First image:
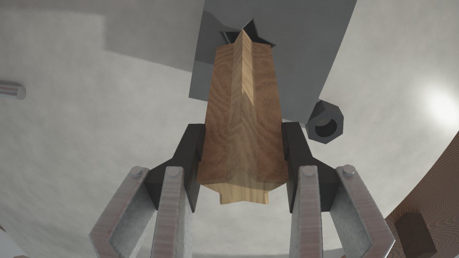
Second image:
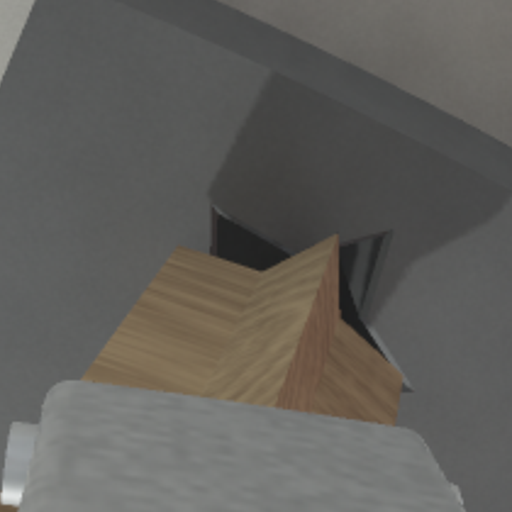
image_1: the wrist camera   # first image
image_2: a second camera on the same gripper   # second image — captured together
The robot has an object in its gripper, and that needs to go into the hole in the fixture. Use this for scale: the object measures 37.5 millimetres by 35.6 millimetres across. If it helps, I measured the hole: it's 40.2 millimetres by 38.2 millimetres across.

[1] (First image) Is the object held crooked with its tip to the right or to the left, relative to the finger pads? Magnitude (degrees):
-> 0°

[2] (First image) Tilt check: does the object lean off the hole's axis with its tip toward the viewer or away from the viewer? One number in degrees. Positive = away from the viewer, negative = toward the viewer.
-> -13

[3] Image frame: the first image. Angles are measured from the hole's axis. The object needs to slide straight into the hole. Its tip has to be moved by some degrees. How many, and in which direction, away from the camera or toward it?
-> 13 degrees, away from the camera.

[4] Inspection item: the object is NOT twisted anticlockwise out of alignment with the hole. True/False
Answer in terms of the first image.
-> False

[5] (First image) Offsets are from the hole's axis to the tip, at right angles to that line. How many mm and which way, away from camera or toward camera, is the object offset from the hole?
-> 2 mm away from the camera.

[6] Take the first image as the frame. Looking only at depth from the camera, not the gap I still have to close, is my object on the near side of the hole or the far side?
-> It's on the far side.

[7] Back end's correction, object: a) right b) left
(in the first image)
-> b
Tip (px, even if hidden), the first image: x=244, y=52
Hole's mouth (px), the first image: x=245, y=46
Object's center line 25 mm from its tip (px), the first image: x=244, y=72
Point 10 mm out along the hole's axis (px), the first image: x=245, y=50
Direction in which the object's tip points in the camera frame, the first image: [0.04, -0.75, 0.66]
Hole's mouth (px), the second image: x=284, y=331
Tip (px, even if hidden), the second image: x=273, y=339
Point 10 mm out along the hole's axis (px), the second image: x=289, y=358
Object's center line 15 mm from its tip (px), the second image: x=256, y=379
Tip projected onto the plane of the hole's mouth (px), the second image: x=270, y=323
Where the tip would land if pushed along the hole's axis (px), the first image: x=244, y=49

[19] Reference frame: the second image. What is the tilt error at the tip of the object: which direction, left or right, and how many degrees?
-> Right, 12°

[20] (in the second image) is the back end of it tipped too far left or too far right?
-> left
